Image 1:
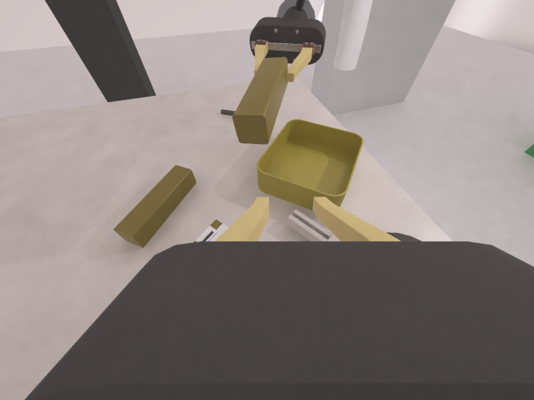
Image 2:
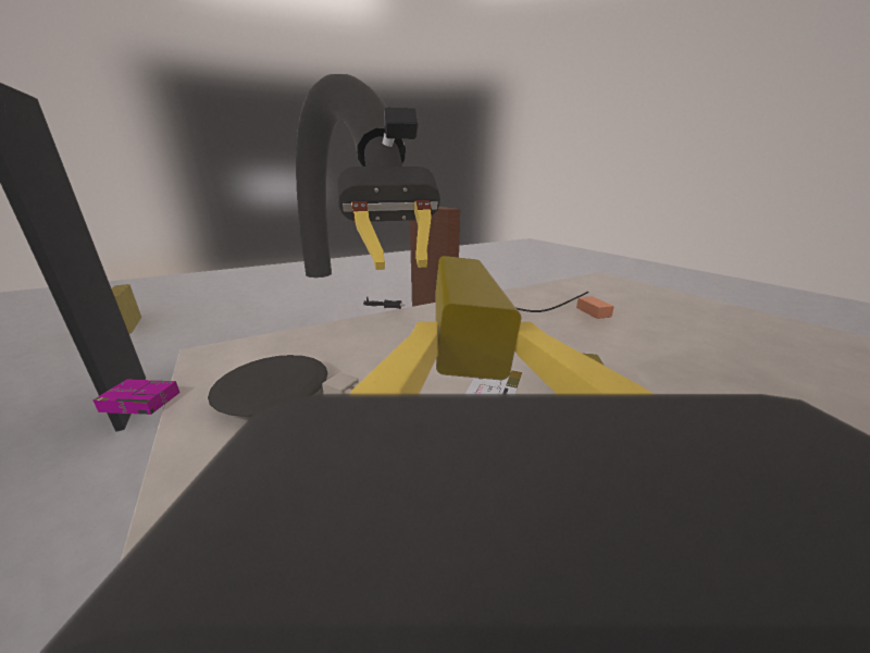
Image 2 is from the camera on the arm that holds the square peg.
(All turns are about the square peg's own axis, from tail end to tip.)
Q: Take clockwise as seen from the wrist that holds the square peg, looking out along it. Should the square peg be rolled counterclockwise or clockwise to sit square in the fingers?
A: counterclockwise
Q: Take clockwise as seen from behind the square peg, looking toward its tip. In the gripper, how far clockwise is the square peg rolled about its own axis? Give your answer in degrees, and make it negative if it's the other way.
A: 6
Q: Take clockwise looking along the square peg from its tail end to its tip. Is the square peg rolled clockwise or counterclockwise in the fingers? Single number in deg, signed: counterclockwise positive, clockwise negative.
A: -6
